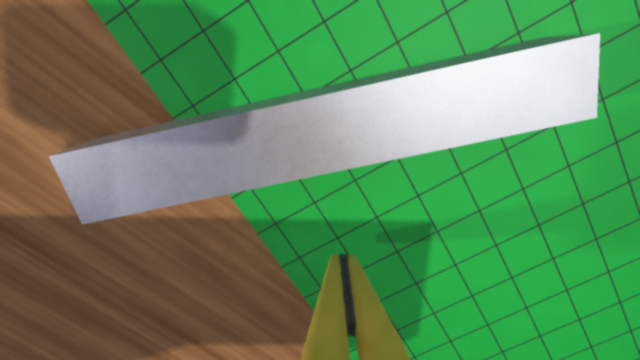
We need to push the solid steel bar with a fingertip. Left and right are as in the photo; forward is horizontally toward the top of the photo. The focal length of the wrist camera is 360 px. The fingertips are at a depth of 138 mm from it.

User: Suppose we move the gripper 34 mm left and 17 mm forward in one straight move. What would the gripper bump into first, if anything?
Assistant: Nothing
